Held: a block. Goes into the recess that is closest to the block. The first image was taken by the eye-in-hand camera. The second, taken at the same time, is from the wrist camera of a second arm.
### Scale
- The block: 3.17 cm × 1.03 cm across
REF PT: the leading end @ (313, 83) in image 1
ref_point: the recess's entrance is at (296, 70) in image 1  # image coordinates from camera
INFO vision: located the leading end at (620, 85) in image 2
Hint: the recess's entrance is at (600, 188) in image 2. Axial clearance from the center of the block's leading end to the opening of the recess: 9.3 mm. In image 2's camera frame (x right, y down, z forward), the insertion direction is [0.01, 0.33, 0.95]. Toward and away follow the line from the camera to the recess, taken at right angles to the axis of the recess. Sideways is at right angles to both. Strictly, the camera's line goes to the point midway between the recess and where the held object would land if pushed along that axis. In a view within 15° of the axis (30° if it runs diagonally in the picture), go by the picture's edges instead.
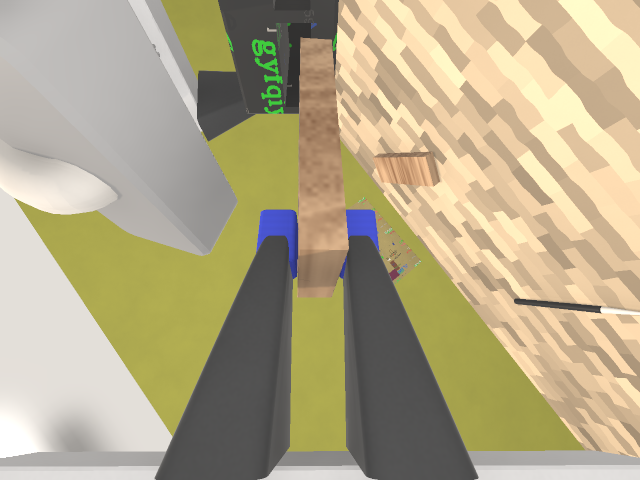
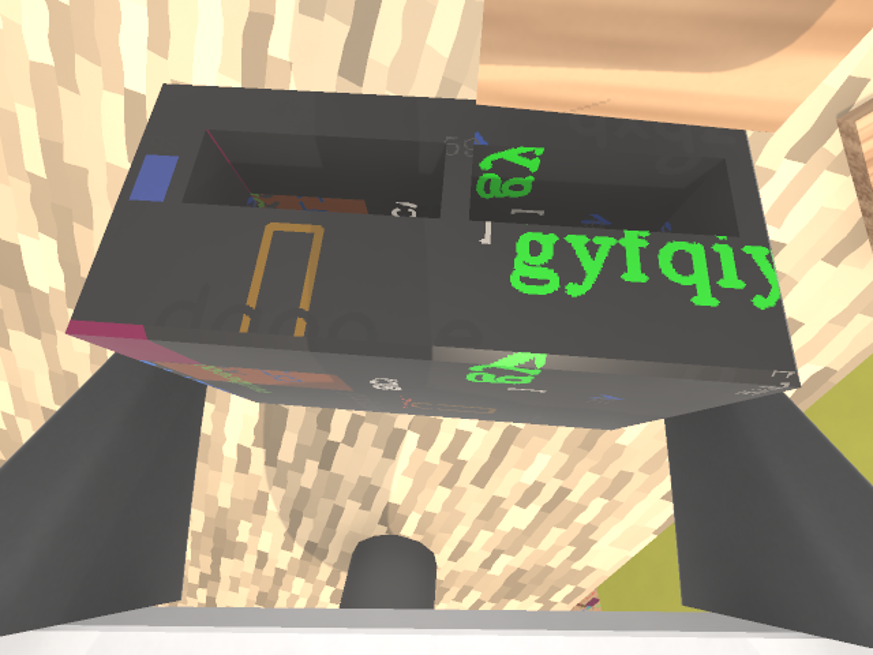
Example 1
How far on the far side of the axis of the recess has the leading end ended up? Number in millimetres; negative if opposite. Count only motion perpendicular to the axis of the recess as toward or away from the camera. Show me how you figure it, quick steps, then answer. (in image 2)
Image 2: leading end at (620, 85), recess at (600, 188)
Image 1: leading end at (313, 83), recess at (296, 70)
Let g be the gap along the axis, d the offset away from image 2's camera, and s the offset to the right in image 2
s ≈ -3.5 mm
In image 2 it looks 10.4 mm out along the axis: 0.67 g + 0.74 d + 0.03 s = 10.4
In image 1 it looks 6.5 mm across the axis (right is positive): 0.95 d - 0.3 s = 6.5
Solving: g = 9.3 mm, d = 5.7 mm
Final answer: 5.7

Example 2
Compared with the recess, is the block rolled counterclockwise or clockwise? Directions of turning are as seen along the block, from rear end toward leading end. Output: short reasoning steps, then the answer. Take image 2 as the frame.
Across its leading end, its midline runs from (481, 73) to (766, 98)
Matched to the recess, that would run from (480, 80) to (764, 90)
So it's rolled about 4° clockwise
Final answer: clockwise

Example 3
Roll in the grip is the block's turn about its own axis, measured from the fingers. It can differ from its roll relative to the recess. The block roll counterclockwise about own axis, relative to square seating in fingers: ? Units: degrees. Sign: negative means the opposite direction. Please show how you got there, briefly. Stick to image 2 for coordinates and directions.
Across its leading end, its midline runs from (481, 73) to (766, 98)
Square in the fingers, that would run from (480, 80) to (764, 90)
So it's rolled about 4° clockwise
Final answer: -4

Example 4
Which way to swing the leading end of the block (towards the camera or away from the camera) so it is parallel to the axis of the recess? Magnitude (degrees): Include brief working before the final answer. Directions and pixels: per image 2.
If it were straight, the block would be seen about 53° from end-on
It's seen about 54° from end-on
Its rear end leans 54 - 53 = 1° away from the camera, so its leading end points towards the camera
Final answer: 1° away

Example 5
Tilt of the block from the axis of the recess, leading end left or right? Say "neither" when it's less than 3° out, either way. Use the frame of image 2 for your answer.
neither

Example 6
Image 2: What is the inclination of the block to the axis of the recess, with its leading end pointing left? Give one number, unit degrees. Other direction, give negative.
-1
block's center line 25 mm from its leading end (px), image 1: (314, 130)
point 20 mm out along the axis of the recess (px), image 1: (294, 104)
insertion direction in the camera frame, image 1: [0.00, -0.88, 0.47]
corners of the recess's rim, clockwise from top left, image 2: (473, 144), (725, 158), (739, 237), (468, 220)
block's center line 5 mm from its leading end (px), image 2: (639, 41)
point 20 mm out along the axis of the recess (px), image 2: (689, 33)
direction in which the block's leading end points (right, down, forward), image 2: [0.02, 0.35, 0.94]
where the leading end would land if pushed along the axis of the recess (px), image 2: (591, 146)
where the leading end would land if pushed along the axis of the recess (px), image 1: (313, 68)

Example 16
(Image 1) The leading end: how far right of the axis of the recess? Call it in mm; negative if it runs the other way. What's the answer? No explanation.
6.6
